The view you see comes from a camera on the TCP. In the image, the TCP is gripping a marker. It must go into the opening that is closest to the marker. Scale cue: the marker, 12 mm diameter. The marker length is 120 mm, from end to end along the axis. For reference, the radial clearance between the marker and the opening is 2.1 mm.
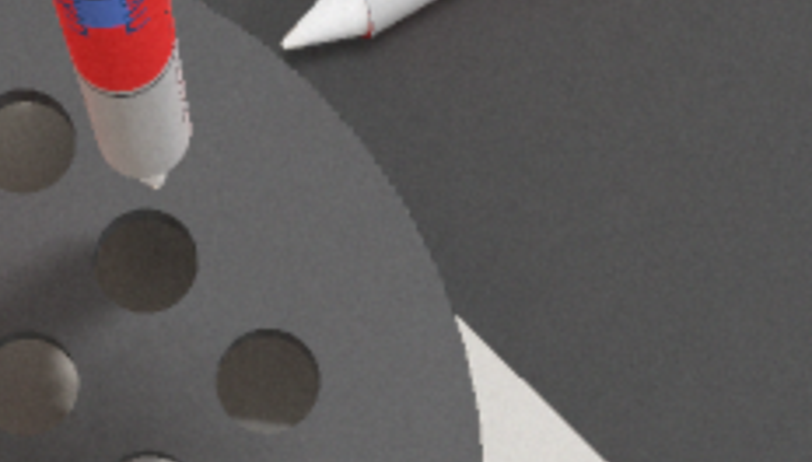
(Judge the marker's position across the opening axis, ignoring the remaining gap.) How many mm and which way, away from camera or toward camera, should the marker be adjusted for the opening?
3 mm toward the camera.
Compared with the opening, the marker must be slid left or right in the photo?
Left
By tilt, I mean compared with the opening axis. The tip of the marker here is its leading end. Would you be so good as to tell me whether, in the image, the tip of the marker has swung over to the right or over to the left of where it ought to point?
It has swung 5° over to the right.
